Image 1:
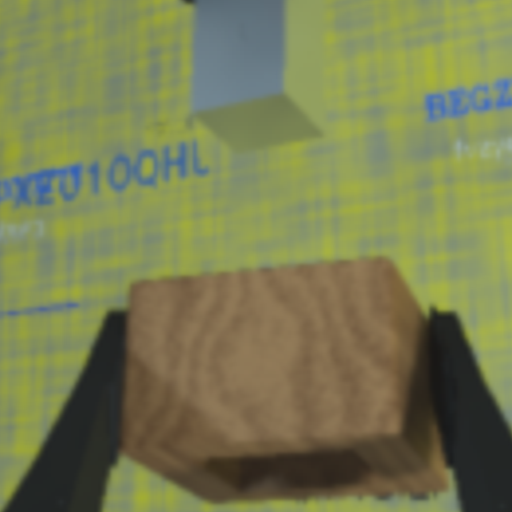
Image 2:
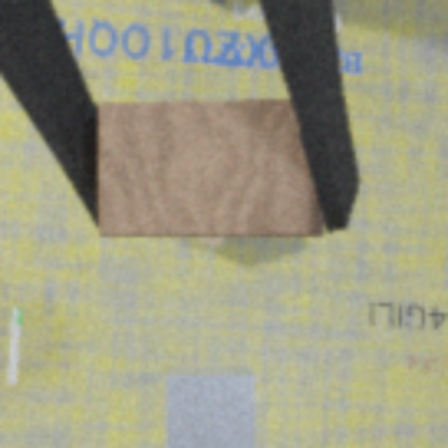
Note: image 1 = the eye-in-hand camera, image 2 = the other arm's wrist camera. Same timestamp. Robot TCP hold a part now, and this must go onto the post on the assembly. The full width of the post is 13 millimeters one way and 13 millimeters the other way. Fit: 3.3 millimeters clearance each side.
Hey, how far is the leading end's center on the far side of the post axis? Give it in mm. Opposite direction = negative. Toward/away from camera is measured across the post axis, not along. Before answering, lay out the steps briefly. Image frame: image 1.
Image 1: leading end at [292, 311], post at [259, 124]
Image 2: leading end at [219, 236], post at [210, 370]
Let g be the gap along the axis, d the offset away from image 1's camera, and s the offset to the right in image 1
s ≈ 4.4 mm
In image 1 it looks 23.9 mm out along the axis: 0.89 g + 0.45 d - 0.01 s = 23.9
In image 2 it looks 1.4 mm across the axis (right is positive): 0.43 d - 0.9 s = 1.4
Solving: g = 20.6 mm, d = 12.5 mm
Answer: 12.5
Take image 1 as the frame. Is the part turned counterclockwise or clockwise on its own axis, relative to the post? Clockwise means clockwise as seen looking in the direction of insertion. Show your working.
Across its leading end, its midline runs from [173, 322] to [418, 300]
Matched to the post, that would run from [180, 327] to [413, 294]
So it's rolled about 8° clockwise
Answer: clockwise
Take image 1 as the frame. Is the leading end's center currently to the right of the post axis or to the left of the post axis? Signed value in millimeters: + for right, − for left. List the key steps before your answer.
Leading end at [292, 311], post at [259, 124]
Gap along the axis ≈ 20.4 mm
Pushed straight on, it lands at [292, 167]
Its miss has a component of 33.3 px right
Scale that way ≈ 7.56 px/mm
Offset = 33.3 / 7.56 = 4.4 mm
Answer: 4.4
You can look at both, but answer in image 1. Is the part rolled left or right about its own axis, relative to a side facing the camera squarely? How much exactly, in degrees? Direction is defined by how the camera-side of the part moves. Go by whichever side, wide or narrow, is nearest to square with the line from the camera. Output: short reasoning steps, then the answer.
Across its leading end, its midline runs from [173, 322] to [418, 300]
Square to the camera, that would run from [165, 311] to [420, 312]
So it's rolled about 16° left
Answer: left, 16 degrees
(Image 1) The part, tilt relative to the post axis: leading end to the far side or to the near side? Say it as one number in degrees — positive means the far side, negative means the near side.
0
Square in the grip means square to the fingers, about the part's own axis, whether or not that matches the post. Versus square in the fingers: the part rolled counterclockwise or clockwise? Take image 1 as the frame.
counterclockwise
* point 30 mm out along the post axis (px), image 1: [256, 356]
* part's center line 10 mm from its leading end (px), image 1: [292, 389]
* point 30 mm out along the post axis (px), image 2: [210, 172]
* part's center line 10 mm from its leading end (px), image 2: [219, 175]
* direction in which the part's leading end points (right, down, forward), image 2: [0.00, 1.00, 0.06]
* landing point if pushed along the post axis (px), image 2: [219, 360]
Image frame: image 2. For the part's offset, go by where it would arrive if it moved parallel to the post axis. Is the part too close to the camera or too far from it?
Too far
